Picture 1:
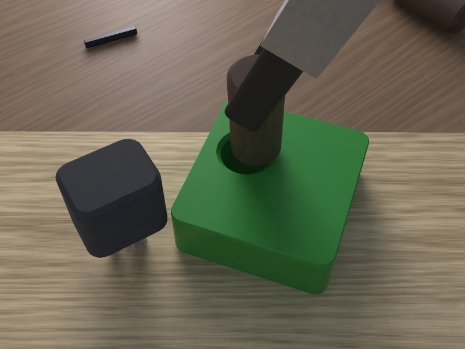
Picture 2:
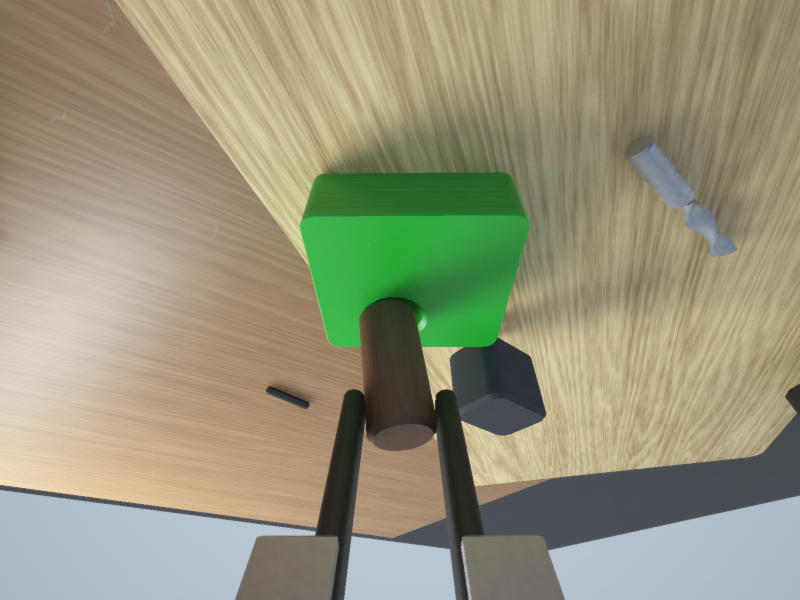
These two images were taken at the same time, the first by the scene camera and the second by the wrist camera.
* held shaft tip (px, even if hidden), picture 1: [256, 146]
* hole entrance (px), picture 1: [246, 151]
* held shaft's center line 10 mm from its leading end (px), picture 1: [256, 135]
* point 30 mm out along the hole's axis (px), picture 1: [247, 107]
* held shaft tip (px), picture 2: [386, 316]
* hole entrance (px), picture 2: [394, 319]
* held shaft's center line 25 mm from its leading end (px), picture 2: [393, 365]
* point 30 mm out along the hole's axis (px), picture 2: [393, 379]
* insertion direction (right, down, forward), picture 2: [0.01, -0.73, 0.68]
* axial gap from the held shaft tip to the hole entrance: 1 mm
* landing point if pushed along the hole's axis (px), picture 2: [387, 313]
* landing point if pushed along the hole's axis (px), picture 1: [255, 148]
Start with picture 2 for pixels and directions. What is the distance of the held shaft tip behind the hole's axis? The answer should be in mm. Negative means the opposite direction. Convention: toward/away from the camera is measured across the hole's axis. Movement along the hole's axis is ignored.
-4
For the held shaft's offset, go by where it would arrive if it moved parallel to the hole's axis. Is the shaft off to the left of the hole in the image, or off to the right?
It's off to the left.
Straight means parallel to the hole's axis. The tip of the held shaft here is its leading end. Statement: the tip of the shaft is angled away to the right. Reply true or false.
false
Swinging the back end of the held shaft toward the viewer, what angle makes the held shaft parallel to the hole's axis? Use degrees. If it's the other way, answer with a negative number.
-1
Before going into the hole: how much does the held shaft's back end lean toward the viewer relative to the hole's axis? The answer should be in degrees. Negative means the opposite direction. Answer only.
1
